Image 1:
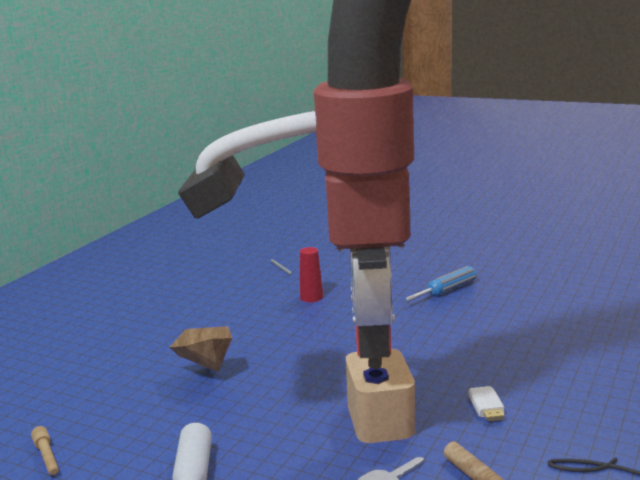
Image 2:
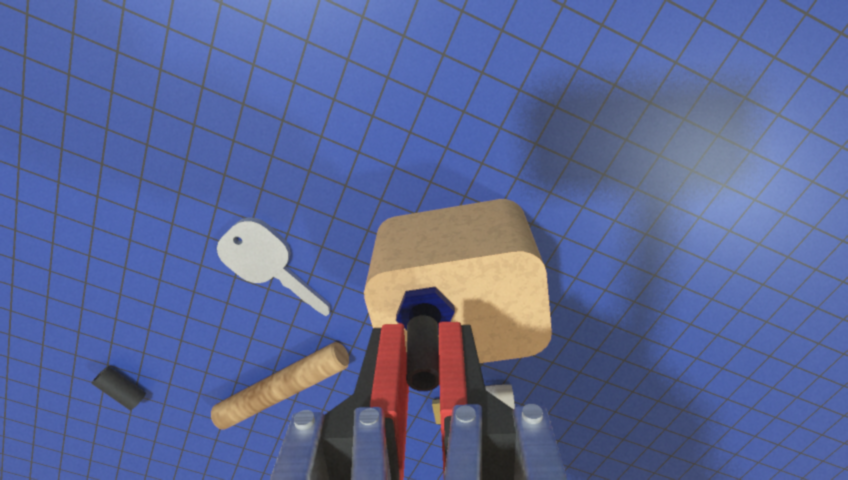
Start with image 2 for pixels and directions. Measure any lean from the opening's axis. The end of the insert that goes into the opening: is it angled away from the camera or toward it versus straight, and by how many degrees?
Toward the camera, 4.9°
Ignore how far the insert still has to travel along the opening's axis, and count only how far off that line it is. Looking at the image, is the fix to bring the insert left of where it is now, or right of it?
The fix is to bring it right.
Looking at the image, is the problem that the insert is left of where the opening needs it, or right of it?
It's left of it.
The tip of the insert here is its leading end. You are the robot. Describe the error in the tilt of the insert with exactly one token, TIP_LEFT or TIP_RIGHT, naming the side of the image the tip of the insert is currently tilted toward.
TIP_LEFT
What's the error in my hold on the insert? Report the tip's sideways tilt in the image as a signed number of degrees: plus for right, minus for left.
-2.1°
